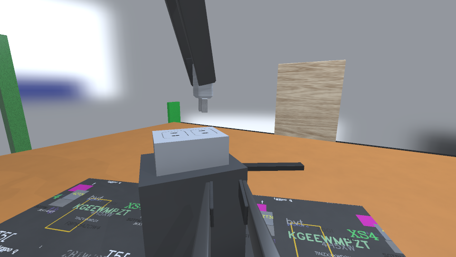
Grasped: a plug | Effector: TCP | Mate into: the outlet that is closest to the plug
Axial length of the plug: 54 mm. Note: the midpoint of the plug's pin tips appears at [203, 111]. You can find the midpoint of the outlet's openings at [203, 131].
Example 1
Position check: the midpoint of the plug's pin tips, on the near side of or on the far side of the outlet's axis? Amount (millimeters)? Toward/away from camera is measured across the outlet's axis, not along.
Can't tell exactly from this view: somewhere between 10.0 mm to the near side and 12.0 mm to the far side. I'd look again from closer, or from another side.
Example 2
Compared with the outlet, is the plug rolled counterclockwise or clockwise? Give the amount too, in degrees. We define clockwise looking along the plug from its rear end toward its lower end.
Hard to tell from this view: somewhere between 10° clockwise and 27° counterclockwise. I'd look again from closer, or from another side.
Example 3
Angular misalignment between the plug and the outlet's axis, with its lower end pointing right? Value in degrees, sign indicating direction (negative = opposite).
0
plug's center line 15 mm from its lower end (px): [202, 98]
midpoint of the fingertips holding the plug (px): [203, 84]
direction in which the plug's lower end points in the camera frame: [-0.01, 0.98, 0.20]
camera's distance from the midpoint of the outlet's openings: 21.6 cm
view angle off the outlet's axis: 77°
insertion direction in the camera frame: [-0.01, 0.98, 0.20]
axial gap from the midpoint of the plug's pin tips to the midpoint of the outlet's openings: 23.0 mm
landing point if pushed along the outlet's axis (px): [203, 131]
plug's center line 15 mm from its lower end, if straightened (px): [202, 98]
